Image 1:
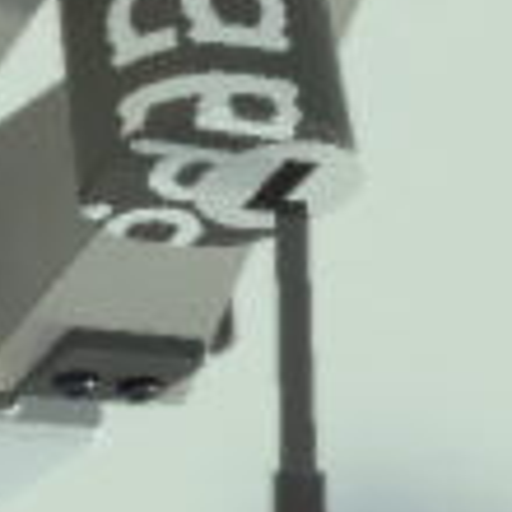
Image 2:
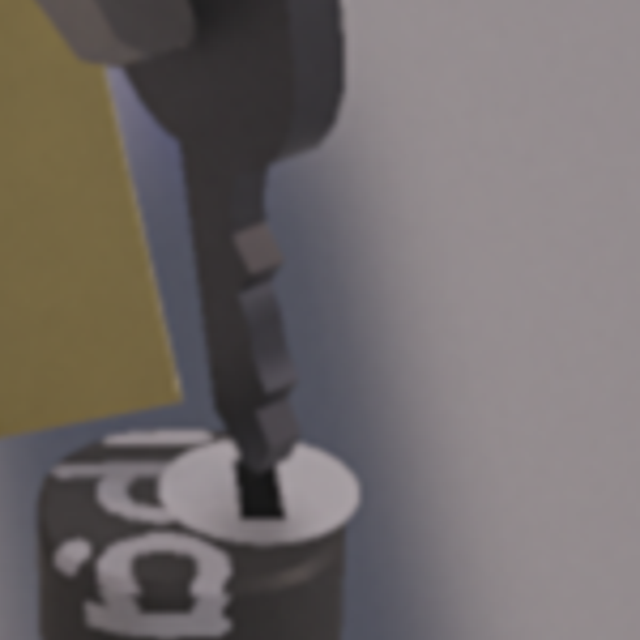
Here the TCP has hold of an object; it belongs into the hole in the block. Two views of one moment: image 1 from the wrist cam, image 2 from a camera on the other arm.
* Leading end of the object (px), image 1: (291, 206)
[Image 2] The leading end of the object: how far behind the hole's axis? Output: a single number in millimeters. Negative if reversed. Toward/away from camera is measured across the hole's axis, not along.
1
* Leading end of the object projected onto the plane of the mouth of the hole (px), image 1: (287, 183)
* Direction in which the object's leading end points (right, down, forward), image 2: [0.13, 0.90, 0.41]
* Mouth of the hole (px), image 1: (279, 186)
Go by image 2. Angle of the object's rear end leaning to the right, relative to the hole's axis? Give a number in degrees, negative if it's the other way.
-7
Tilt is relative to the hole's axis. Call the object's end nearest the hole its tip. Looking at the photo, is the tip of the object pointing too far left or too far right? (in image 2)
It's pointing too far right.
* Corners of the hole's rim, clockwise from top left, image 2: (231, 458), (275, 458), (287, 521), (240, 522)
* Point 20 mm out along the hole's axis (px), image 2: (263, 224)
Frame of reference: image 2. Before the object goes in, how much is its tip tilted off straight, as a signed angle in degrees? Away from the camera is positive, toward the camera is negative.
+3°
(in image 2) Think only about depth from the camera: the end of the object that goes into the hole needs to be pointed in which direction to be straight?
Toward the camera
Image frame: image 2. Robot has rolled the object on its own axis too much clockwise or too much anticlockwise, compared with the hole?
anticlockwise
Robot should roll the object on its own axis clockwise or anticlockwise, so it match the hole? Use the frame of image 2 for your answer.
clockwise
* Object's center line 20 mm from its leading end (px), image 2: (233, 199)
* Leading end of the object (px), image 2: (264, 459)
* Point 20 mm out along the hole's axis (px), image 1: (319, 419)
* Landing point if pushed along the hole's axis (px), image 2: (264, 485)
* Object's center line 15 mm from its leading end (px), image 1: (296, 381)
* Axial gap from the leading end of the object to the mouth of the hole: 2 mm
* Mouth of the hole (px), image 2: (258, 489)
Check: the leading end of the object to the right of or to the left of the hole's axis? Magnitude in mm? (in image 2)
0 mm
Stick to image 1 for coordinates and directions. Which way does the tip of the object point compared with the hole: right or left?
Right
